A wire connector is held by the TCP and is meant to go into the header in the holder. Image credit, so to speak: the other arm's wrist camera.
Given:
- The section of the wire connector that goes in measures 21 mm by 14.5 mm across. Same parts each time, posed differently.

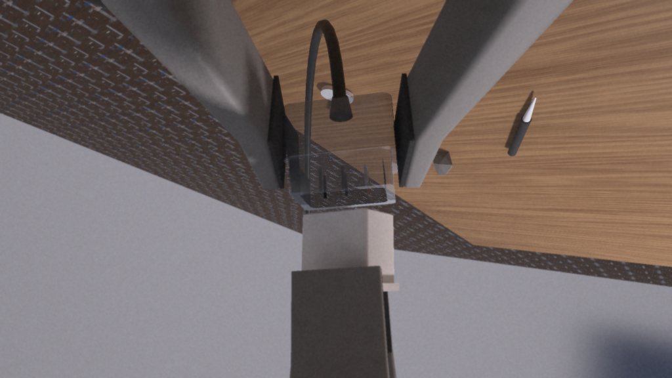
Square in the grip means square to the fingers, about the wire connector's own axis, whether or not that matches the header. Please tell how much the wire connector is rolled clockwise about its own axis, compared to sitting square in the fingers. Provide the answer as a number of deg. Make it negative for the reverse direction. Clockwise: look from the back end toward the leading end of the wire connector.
-27.4
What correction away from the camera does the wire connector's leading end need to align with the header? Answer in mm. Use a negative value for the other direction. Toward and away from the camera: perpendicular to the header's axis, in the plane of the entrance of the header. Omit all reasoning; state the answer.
-3.1
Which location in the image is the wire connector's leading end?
(347, 214)
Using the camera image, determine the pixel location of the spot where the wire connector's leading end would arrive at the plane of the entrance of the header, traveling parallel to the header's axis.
(347, 201)

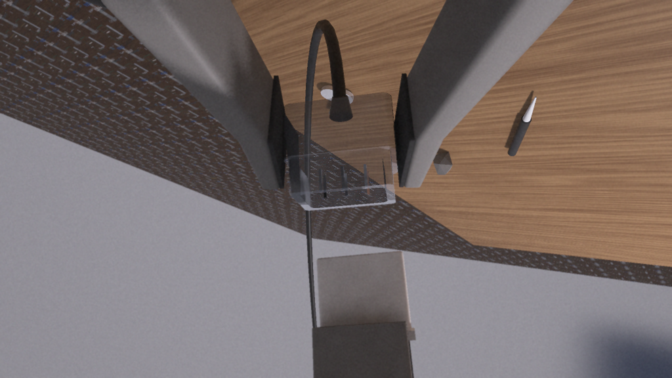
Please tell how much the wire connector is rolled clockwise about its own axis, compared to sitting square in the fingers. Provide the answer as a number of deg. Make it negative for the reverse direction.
0.0
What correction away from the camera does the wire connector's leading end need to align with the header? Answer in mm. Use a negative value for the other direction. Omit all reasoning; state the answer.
0.0
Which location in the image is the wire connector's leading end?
(361, 257)
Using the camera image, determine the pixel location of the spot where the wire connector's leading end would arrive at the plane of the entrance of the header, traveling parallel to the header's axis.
(357, 197)

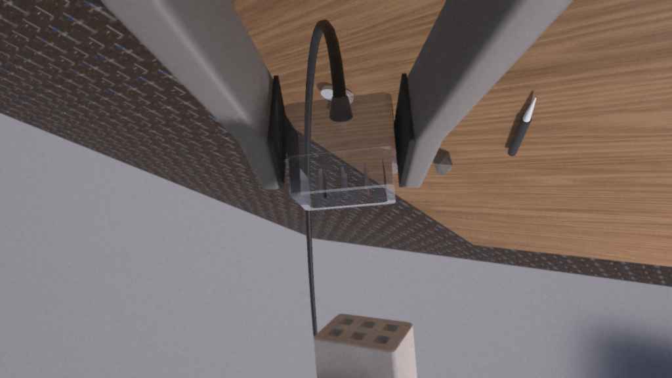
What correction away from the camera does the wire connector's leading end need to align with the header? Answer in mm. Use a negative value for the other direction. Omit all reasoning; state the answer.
0.3
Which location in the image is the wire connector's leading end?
(363, 330)
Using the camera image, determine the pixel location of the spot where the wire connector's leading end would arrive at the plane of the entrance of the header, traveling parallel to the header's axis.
(355, 197)

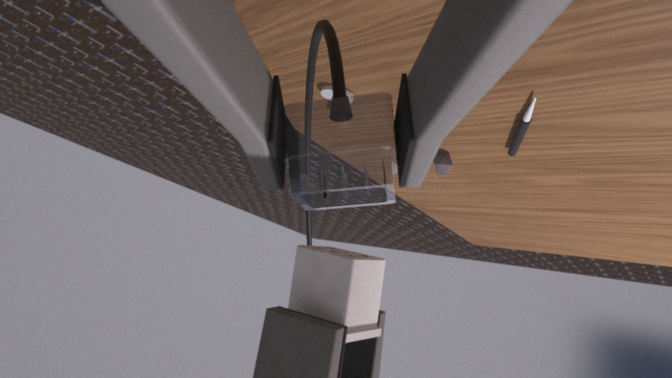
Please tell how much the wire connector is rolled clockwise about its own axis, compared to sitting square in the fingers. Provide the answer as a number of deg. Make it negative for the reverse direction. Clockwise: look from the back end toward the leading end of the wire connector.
-14.2
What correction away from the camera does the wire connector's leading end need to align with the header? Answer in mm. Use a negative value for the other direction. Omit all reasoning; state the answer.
-5.1
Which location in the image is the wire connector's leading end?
(340, 251)
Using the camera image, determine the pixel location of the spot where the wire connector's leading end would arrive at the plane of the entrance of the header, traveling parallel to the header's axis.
(338, 203)

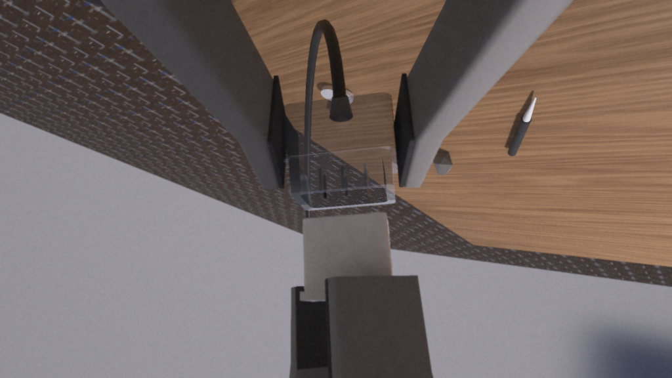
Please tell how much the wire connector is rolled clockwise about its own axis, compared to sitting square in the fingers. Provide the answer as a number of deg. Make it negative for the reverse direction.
-31.1
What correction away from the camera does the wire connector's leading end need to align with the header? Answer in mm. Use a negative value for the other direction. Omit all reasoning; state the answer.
0.0
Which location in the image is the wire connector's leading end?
(347, 220)
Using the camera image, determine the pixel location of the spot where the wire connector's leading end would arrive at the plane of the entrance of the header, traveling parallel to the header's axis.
(345, 198)

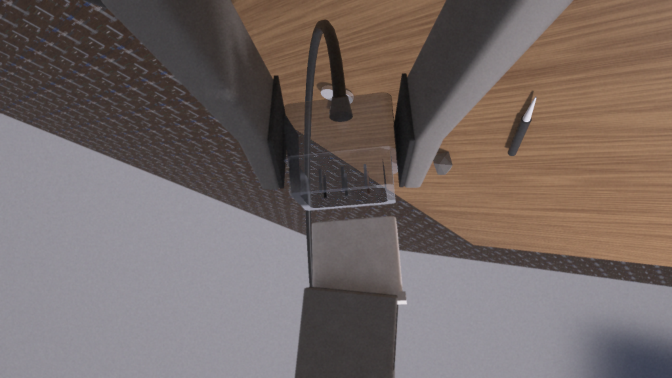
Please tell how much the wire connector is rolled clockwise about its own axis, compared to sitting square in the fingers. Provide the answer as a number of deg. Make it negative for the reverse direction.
0.6
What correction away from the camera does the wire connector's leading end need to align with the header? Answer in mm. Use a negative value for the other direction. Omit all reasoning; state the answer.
0.1
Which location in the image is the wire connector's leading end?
(355, 225)
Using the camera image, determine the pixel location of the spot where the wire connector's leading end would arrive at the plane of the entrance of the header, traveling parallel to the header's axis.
(354, 198)

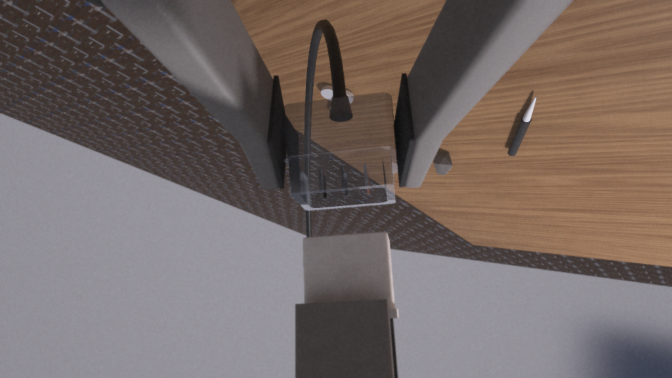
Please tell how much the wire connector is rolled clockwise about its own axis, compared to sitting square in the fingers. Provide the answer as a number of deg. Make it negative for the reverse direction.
0.0
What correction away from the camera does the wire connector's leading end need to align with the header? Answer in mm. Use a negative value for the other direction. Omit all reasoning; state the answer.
0.0
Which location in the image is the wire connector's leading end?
(347, 239)
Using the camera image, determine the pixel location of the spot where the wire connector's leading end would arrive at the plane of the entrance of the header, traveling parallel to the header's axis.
(345, 198)

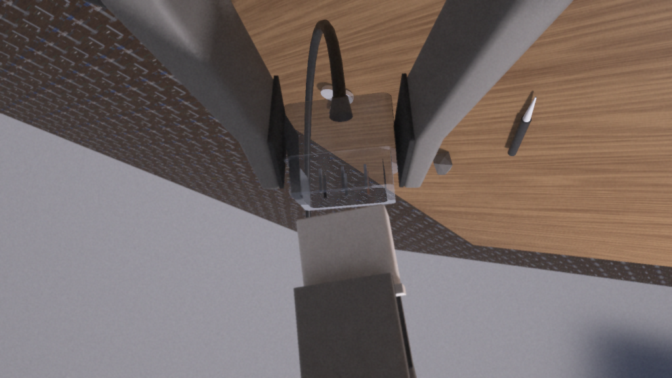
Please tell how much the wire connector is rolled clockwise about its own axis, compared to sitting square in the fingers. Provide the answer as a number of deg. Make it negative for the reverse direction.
0.0
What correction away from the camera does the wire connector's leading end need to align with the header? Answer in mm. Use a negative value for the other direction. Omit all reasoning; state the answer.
7.3
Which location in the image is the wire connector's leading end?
(344, 217)
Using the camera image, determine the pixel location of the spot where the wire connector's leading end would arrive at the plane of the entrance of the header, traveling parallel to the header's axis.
(342, 191)
